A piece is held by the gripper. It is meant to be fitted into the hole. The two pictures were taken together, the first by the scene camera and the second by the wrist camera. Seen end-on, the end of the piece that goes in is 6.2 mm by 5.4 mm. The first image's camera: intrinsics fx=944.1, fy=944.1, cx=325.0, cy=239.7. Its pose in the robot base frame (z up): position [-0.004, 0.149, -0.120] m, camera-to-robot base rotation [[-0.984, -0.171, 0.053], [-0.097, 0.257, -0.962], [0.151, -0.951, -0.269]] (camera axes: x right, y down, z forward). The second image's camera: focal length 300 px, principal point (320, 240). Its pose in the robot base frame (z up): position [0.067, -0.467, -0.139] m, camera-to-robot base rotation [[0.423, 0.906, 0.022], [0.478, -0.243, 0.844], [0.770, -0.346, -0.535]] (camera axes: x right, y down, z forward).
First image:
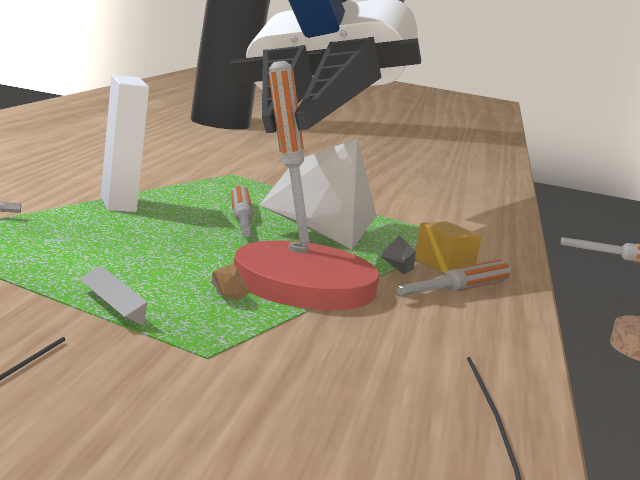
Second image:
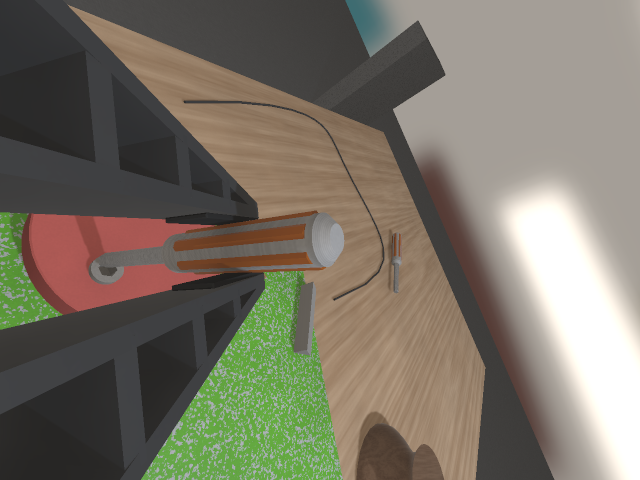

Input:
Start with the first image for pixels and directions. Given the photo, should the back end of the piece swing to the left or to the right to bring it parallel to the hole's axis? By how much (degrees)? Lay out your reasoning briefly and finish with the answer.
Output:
Bottom at (304, 242)
50 mm back along its center line: (293, 162)
If it were straight, that would be at (316, 163)
The difference has a component of 23.2 px to the left
At about 1.67 px/mm, that's 23.2 / 1.67 = 13.9 mm
Its back end leans asin(13.9 / 50) = 16° that way, so its bottom points to the right
=> 16° right
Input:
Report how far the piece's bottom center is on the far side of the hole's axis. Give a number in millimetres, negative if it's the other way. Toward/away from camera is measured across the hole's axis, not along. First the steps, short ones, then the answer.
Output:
The first image: bottom at (304, 242), hole at (298, 245)
The second image: bottom at (105, 260), hole at (108, 268)
Let g be the gap along the axis, d the offset away from the first image's camera, and s the offset to the right in the first image
s ≈ 3.4 mm
In the first image it looks 2.0 mm out along the axis: 0.96 g + 0.28 d = 2.0
In the second image it looks 1.7 mm out along the axis: 0.42 g - 0.87 d + 0.26 s = 1.7
Solving: g = 2.1 mm, d = 0.1 mm
=> +0.1
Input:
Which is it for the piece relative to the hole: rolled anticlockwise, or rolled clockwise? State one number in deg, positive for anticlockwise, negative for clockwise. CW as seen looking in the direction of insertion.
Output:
-11
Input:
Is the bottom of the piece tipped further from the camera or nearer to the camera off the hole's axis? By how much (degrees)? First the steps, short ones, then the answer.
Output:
If it were straight, the piece would be seen about 74° from end-on
It's seen about 76° from end-on
Its back end leans 76 - 74 = 2° further from the camera, so its bottom points nearer to the camera
=> 2° nearer
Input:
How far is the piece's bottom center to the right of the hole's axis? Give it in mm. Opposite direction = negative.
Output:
+3.4
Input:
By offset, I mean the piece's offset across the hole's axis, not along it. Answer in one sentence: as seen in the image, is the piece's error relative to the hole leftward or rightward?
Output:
Its error is rightward.
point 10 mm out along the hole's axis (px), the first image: (301, 229)
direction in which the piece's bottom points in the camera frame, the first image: [0.13, 0.96, 0.25]
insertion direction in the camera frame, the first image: [-0.15, 0.95, 0.27]
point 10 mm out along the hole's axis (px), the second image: (117, 261)
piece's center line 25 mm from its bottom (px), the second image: (138, 257)
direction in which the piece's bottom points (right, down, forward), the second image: [-0.86, 0.08, 0.51]
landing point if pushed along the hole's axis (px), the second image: (103, 261)
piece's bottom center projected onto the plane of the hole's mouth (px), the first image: (304, 246)
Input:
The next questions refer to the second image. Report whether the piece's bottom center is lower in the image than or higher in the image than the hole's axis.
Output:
higher
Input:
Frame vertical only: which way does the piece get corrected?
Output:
Toward the bottom
